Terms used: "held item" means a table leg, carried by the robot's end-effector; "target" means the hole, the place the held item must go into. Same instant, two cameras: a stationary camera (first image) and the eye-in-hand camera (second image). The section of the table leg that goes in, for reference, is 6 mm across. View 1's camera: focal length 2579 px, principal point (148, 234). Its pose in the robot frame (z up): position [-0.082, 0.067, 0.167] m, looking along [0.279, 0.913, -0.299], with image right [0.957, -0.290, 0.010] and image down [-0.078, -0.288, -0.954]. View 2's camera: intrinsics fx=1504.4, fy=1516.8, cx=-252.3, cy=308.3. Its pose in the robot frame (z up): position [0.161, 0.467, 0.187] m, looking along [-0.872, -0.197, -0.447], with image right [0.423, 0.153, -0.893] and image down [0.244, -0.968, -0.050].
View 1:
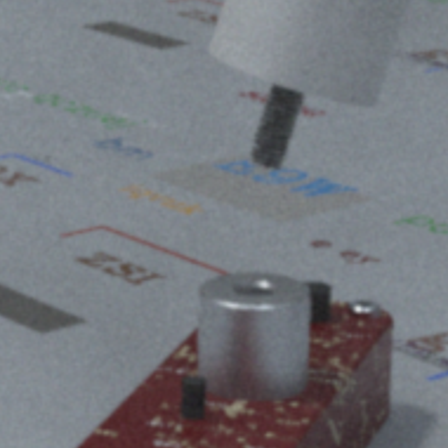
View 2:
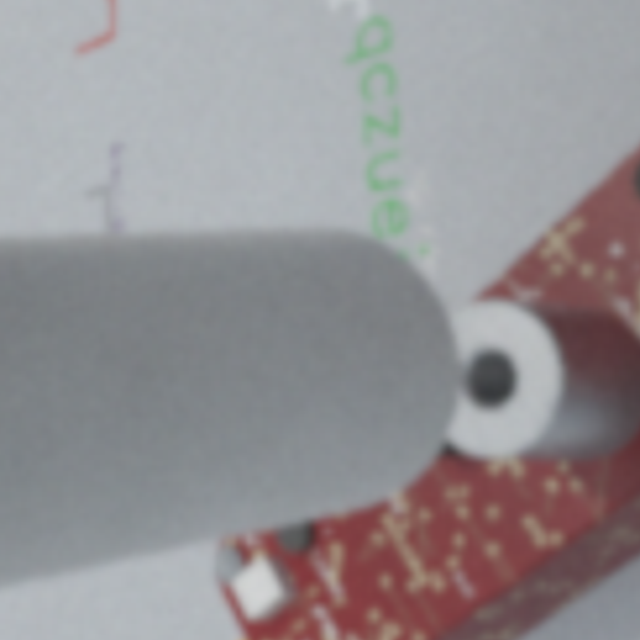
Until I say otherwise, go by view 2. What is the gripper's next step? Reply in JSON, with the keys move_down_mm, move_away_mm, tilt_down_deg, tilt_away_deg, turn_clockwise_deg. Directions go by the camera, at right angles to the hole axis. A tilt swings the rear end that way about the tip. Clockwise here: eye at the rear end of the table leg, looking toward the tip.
{"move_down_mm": 1.5, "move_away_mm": 2.1, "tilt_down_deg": -5, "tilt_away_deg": 17, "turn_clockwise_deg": 0}
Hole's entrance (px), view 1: (254, 288)
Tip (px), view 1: (263, 165)
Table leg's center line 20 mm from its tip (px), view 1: (302, 46)
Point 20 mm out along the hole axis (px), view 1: (257, 169)
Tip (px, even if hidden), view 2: (380, 360)
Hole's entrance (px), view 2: (488, 378)
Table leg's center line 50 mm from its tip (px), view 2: (119, 393)
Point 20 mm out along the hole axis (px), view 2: (363, 373)
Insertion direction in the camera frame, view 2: [0.89, 0.05, 0.45]
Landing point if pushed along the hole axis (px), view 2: (506, 366)
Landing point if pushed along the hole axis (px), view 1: (260, 284)
